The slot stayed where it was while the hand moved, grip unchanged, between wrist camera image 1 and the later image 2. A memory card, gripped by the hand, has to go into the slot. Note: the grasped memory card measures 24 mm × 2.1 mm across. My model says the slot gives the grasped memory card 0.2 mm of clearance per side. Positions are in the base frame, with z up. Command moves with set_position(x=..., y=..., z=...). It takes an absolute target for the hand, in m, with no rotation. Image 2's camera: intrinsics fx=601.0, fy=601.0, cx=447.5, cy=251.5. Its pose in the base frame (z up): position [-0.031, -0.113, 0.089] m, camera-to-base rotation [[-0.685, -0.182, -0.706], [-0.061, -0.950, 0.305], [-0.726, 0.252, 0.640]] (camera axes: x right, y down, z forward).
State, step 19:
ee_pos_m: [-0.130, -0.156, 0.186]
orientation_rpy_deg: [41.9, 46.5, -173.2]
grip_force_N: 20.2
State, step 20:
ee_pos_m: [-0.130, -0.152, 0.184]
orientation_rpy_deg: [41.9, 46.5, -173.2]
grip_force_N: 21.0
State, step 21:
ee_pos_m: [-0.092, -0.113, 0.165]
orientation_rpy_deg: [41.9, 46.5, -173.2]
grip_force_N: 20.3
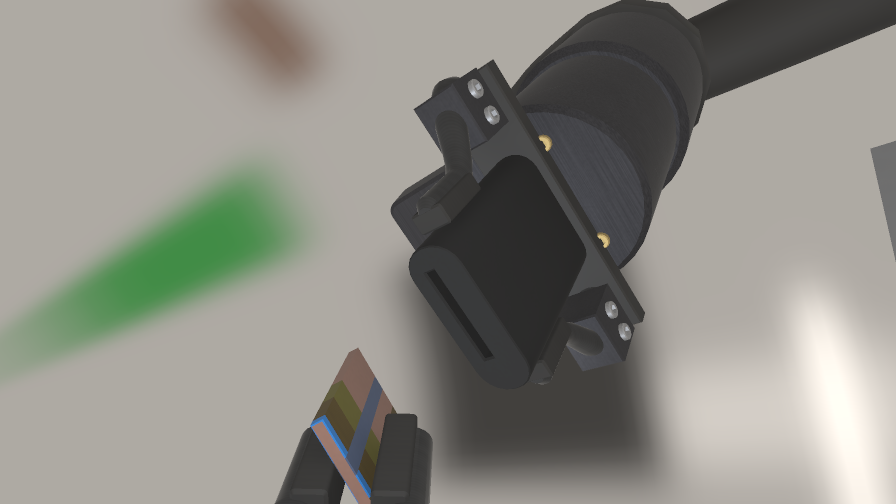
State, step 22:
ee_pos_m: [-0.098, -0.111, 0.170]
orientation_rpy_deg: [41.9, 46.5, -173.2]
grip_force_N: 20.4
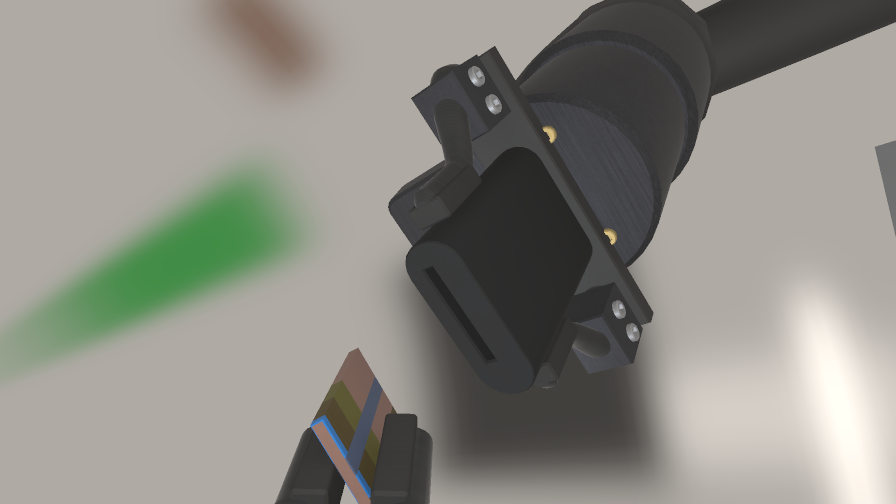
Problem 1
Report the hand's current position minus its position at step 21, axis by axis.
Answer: [-0.006, 0.002, 0.005]

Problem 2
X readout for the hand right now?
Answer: -0.098 m
